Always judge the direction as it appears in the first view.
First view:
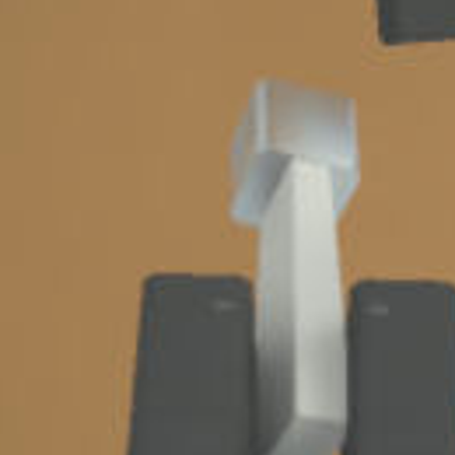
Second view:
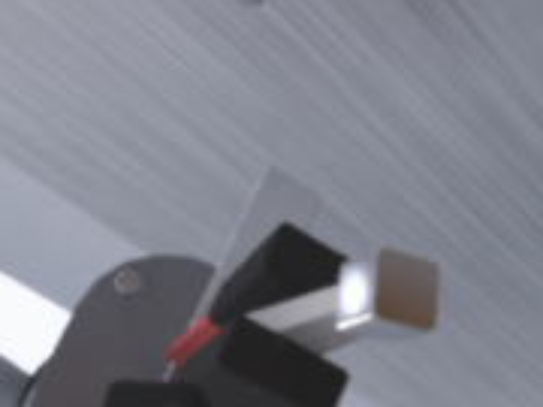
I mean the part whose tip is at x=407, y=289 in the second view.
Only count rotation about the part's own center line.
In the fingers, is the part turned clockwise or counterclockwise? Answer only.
clockwise
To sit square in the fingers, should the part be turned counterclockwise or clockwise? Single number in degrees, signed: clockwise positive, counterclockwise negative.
-18.8
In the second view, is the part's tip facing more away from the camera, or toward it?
toward
